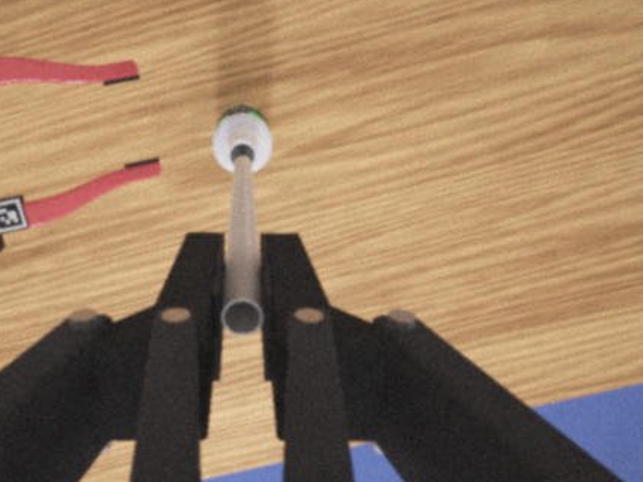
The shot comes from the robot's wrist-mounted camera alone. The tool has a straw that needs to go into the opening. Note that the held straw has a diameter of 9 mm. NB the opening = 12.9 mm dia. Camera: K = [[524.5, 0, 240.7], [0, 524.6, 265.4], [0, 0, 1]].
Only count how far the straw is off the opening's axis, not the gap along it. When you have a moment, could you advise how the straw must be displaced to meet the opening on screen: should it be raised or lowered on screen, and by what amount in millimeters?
Raised, 1.9 mm
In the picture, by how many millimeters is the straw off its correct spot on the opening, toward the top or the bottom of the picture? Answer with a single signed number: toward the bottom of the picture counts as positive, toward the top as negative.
+1.9 mm
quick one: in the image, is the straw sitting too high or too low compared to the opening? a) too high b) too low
b
